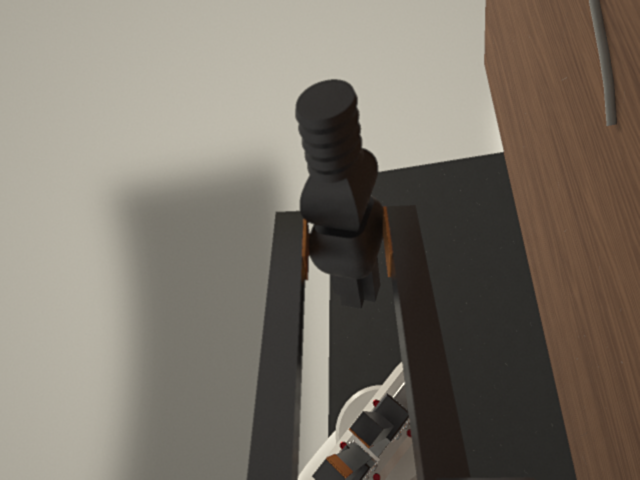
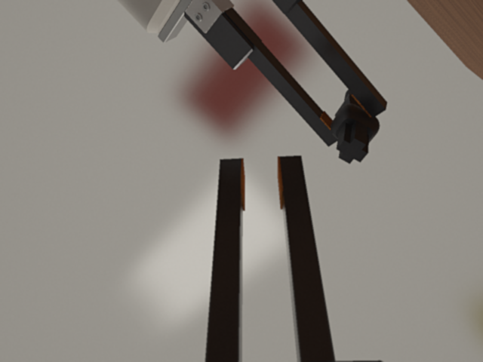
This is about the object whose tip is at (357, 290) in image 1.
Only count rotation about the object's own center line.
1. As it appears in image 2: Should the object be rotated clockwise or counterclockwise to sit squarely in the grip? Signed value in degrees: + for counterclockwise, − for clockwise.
-19

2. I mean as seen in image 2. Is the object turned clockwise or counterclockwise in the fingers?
Counterclockwise

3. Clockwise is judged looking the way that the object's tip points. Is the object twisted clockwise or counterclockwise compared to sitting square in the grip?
Clockwise
